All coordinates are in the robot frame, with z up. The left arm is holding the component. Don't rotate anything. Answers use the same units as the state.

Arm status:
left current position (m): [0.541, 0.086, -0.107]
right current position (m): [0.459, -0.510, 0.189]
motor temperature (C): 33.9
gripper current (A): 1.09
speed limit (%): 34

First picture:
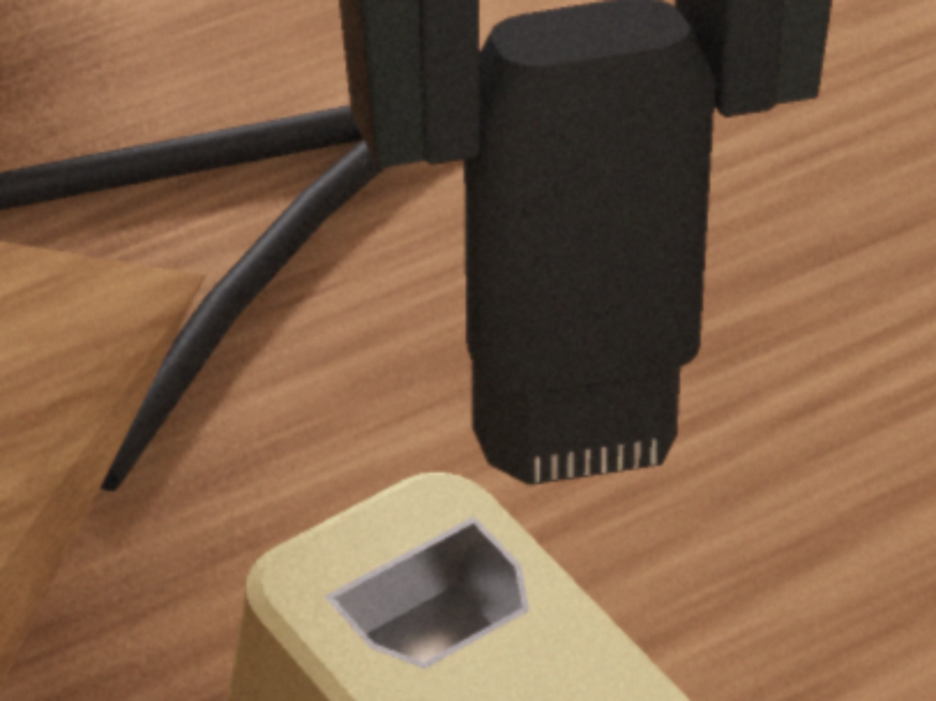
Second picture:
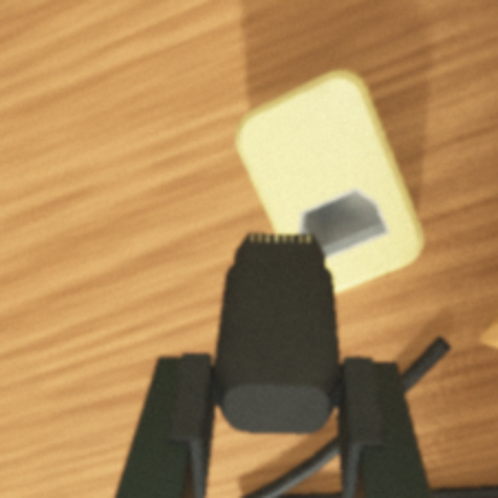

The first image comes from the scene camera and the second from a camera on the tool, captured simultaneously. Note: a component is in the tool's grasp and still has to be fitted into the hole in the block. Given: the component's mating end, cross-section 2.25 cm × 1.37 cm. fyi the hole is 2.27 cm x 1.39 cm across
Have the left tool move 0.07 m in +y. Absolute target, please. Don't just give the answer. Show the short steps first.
Now at [0.541, 0.086, -0.107]
Move by [0.000, 0.070, 0.000]
x: 0.541 + 0.000 = 0.541
y: 0.086 + 0.070 = 0.156
z: -0.107 + 0.000 = -0.107
Answer: [0.541, 0.156, -0.107]
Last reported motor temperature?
33.9 C
